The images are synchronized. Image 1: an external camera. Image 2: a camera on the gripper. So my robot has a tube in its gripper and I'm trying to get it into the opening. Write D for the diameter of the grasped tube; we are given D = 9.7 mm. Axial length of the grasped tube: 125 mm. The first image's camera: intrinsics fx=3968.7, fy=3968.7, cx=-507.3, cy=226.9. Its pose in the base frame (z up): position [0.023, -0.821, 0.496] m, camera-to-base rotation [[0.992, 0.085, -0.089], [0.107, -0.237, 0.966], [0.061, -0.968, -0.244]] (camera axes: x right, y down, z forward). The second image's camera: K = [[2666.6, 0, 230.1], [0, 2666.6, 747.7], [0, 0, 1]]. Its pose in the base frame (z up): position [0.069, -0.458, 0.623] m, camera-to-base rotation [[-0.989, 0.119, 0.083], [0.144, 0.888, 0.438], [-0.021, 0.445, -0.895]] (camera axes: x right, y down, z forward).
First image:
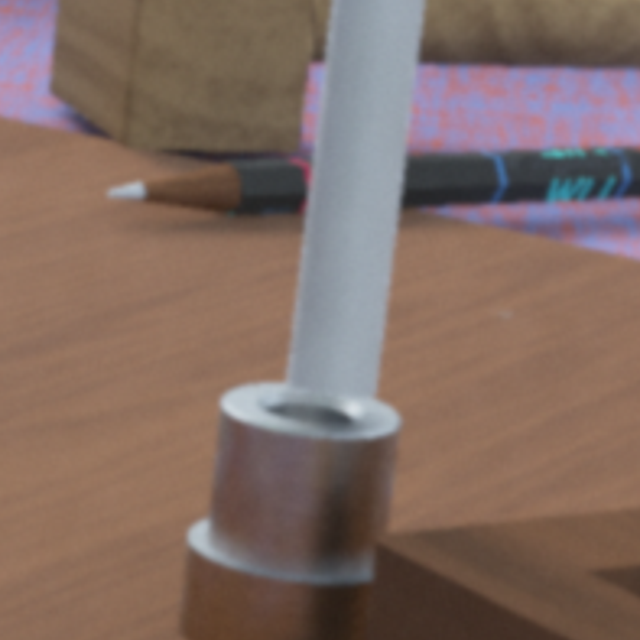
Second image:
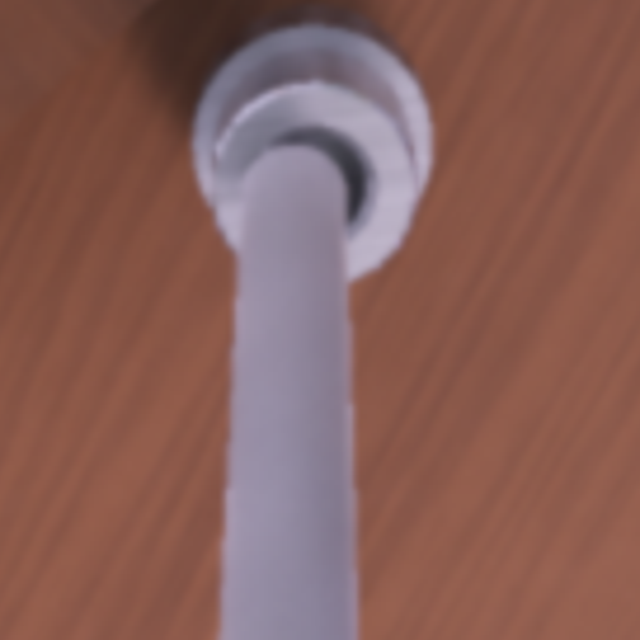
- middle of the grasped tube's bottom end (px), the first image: (330, 390)
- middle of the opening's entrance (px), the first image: (311, 407)
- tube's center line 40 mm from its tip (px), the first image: (375, 28)
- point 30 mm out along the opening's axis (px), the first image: (341, 143)
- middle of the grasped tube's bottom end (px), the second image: (293, 194)
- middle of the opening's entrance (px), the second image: (313, 189)
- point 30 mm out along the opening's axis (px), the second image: (315, 281)
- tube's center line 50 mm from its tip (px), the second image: (290, 459)
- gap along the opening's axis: 2 mm
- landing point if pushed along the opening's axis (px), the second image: (293, 187)
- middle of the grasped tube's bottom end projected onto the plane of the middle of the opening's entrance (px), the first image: (328, 410)

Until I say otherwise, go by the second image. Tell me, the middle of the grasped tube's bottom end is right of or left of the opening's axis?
left

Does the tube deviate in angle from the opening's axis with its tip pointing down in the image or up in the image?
up

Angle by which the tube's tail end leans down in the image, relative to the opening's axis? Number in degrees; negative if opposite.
9

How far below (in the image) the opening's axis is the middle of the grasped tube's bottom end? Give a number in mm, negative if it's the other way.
0

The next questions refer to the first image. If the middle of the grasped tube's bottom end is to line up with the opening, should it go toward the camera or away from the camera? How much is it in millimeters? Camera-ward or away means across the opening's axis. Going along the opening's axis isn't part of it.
0 mm

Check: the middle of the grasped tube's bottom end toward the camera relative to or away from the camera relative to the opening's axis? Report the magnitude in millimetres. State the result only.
0 mm

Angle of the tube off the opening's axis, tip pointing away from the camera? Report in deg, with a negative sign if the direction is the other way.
-9

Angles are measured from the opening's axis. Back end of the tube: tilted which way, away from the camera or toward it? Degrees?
Away from the camera, 9°
